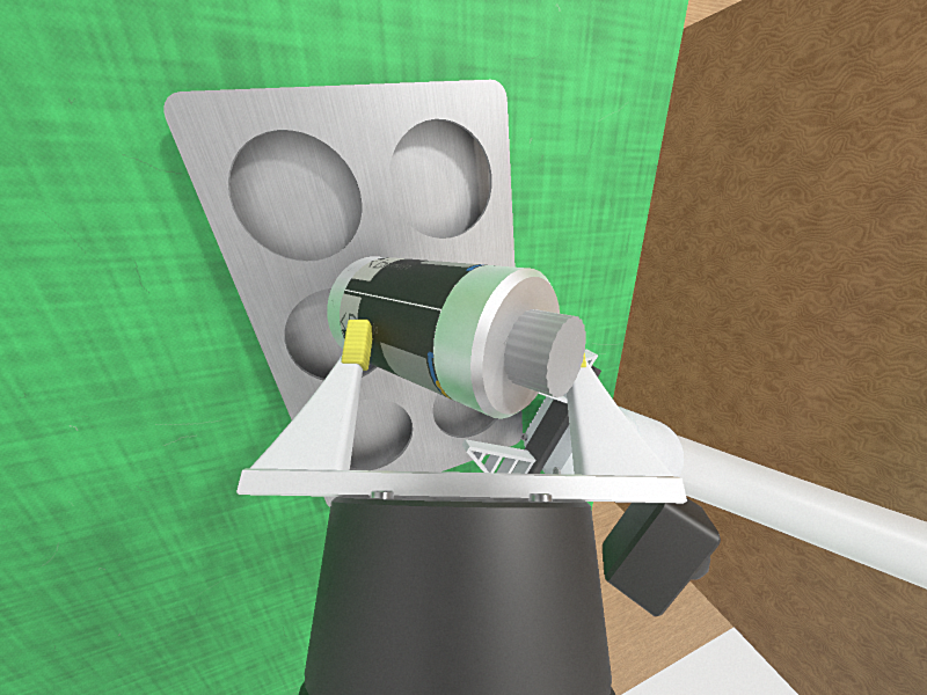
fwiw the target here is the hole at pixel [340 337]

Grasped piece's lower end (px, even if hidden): (374, 309)
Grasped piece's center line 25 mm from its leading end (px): (413, 318)
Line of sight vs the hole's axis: 21 deg
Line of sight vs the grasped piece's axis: 34 deg
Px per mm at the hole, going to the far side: 2.0
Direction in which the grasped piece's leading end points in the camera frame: [-0.74, -0.22, 0.64]
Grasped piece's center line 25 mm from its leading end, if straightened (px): (382, 328)
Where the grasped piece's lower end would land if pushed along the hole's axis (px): (369, 297)
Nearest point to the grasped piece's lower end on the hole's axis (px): (342, 353)

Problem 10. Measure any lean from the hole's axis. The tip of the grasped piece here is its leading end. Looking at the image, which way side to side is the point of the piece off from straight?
Left

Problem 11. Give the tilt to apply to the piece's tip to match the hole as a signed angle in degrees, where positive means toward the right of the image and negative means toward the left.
+28°

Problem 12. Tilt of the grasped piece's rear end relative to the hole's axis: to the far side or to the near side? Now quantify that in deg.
1 deg to the near side

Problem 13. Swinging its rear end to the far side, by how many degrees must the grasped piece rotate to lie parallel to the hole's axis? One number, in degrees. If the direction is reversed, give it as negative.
+1

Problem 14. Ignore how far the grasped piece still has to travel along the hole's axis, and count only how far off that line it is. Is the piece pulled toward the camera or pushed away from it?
pulled

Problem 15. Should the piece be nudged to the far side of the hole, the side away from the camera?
Yes
